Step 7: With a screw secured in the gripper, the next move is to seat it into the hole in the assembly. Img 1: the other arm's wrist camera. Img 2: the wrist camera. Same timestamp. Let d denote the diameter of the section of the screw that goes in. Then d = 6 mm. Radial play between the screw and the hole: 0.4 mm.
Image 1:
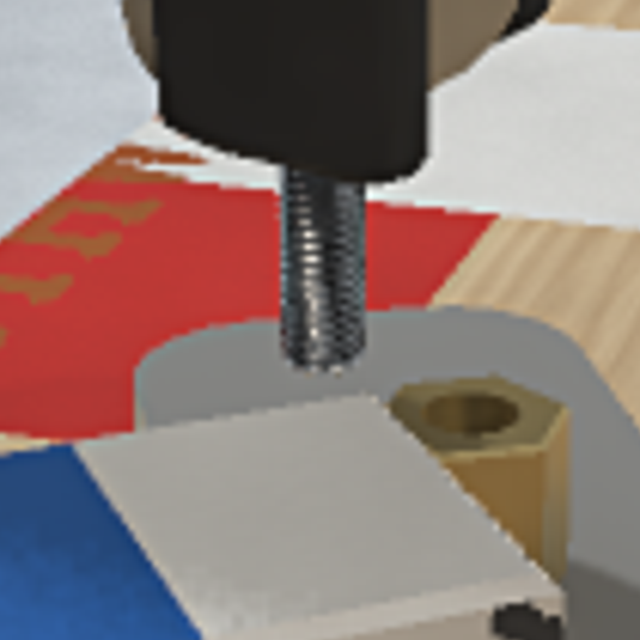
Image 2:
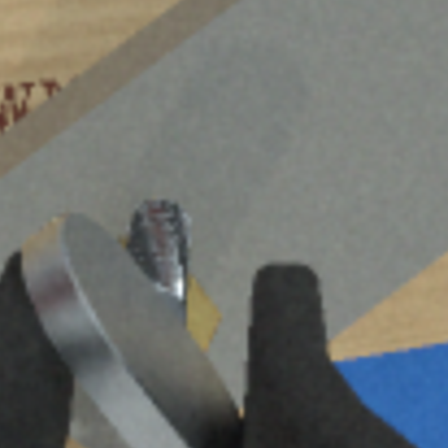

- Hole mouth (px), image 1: [470, 413]
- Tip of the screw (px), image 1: [323, 352]
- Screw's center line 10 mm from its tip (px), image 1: [322, 234]
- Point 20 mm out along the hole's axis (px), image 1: [472, 137]
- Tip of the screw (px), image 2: [160, 226]
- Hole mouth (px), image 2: [153, 328]
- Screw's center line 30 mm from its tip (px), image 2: [146, 360]
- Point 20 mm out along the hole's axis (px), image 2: [195, 398]
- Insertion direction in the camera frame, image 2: [-0.26, -0.28, 0.92]
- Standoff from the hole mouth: 2.6 mm
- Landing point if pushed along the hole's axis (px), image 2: [155, 219]
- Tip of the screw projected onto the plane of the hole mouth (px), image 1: [323, 386]

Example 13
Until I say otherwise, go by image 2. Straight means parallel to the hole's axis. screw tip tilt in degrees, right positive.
13

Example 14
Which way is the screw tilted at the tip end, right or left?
Right

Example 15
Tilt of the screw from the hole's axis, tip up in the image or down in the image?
Up

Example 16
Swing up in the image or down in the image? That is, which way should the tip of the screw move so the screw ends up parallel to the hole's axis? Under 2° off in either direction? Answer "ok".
Down

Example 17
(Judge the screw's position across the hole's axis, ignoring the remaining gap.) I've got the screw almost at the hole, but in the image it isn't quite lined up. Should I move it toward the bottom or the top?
bottom

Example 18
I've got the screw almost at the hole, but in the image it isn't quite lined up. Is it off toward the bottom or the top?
top

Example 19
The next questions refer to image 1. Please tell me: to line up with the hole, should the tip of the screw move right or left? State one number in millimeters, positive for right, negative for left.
10.2

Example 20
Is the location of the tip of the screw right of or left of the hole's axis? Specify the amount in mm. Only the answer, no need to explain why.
Left, 10.2 mm

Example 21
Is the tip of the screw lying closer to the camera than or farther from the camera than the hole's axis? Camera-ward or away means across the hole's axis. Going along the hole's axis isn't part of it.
Farther
